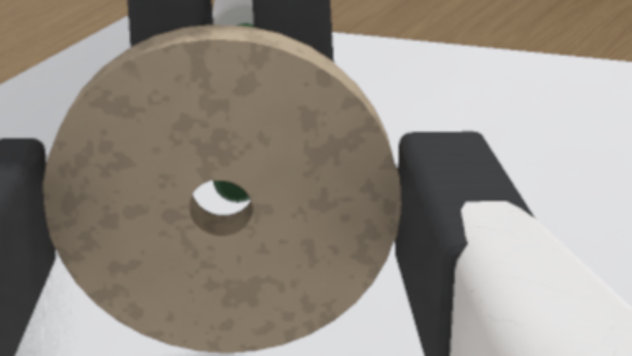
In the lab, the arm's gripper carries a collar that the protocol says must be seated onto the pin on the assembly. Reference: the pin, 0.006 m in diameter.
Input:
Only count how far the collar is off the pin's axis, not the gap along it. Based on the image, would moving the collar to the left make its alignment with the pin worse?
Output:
Yes

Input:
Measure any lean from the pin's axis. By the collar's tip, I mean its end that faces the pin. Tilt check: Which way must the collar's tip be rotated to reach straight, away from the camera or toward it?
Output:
The tip must be rotated 3° away from the camera.

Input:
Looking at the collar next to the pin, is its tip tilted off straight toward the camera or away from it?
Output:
Its tip is tilted off toward the camera.

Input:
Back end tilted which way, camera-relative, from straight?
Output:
Away from the camera.
